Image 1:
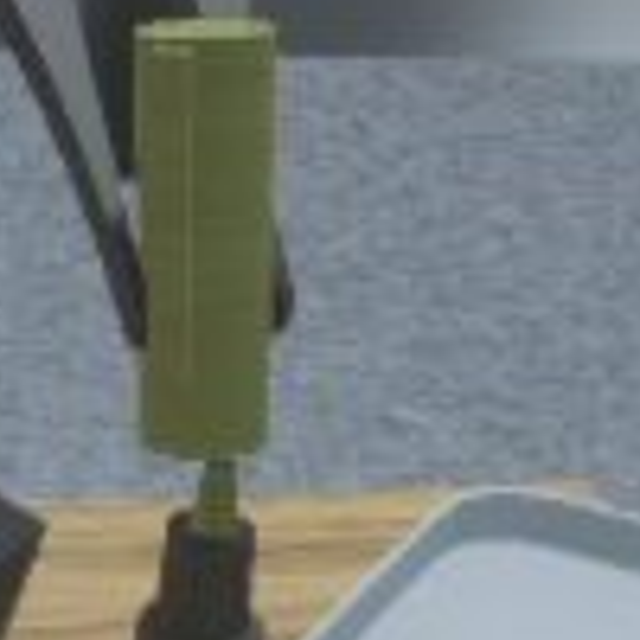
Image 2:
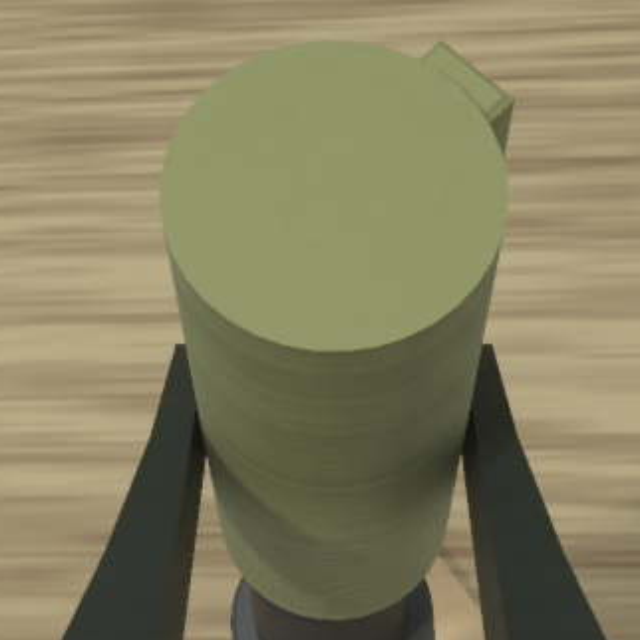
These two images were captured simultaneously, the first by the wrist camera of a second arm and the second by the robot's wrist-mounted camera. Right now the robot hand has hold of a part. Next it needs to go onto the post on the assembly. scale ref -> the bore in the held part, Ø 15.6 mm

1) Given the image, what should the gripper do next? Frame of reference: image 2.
Tilt the part's tail end 3° to the left and 7° further from the camera, pivoting on its leading end. Move the part 2 mm to the left and 2 mm further from the camera. Then slide it straight on.
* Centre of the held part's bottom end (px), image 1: (203, 441)
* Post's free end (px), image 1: (220, 461)
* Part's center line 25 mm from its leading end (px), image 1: (204, 270)
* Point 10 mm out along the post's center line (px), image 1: (227, 397)
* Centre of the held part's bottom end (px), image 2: (333, 507)
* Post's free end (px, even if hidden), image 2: (308, 503)
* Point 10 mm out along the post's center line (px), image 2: (297, 452)
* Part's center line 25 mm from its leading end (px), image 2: (333, 400)
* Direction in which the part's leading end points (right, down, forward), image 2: [0.00, 0.43, 0.90]
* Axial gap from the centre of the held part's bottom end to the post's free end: 3 mm
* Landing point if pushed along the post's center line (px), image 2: (336, 519)
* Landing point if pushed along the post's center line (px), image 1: (201, 457)

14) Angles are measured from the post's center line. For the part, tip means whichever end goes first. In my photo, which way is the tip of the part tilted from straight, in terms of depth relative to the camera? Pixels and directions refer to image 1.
Toward the camera

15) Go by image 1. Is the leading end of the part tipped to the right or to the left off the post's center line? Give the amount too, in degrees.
6° right

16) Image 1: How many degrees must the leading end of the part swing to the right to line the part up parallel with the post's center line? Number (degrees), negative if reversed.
-6
